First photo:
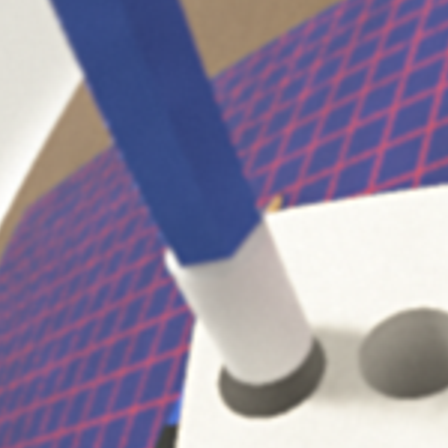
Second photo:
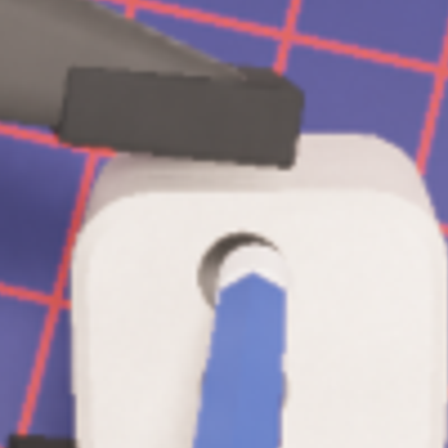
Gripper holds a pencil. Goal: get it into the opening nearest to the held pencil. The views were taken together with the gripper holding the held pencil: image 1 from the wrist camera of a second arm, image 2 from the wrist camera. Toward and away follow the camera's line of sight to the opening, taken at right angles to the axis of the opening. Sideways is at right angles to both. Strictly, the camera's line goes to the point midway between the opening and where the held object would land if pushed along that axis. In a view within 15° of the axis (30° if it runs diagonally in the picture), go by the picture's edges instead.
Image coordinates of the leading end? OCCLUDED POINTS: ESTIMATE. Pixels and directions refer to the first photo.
x=271, y=351
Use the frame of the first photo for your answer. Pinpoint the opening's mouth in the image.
x=270, y=371
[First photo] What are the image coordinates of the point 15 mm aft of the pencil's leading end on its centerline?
x=206, y=217
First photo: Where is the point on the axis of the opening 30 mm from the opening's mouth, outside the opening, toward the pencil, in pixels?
x=129, y=48
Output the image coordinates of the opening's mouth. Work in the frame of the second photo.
x=242, y=276
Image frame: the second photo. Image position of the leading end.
x=255, y=280
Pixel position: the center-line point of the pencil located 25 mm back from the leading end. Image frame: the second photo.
x=250, y=333
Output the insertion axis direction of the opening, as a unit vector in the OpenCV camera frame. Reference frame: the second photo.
[0.01, -0.33, 0.95]
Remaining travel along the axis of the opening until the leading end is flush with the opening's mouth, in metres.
0.0009 m
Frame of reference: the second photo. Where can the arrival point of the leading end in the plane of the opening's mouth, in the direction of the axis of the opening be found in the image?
x=255, y=278
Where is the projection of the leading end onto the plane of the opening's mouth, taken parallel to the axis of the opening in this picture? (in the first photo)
x=274, y=358
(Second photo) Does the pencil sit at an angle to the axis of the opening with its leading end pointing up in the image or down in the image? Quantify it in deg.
1 degree down
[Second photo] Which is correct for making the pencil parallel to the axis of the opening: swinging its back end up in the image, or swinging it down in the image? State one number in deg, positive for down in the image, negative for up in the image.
1
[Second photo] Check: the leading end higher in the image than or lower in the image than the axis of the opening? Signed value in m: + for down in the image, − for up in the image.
0.0002
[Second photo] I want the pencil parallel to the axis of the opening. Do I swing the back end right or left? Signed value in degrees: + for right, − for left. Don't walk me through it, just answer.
1
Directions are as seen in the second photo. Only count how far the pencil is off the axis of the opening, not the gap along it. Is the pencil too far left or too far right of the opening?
right
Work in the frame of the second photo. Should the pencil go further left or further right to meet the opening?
left
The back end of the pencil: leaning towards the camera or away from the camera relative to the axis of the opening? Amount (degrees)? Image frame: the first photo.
1 degree towards
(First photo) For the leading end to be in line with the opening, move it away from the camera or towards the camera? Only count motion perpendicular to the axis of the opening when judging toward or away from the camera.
Towards
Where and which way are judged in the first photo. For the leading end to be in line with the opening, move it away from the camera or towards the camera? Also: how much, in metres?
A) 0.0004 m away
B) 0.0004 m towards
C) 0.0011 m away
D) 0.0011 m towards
D
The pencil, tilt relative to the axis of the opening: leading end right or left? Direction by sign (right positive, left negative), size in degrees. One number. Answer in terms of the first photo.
1
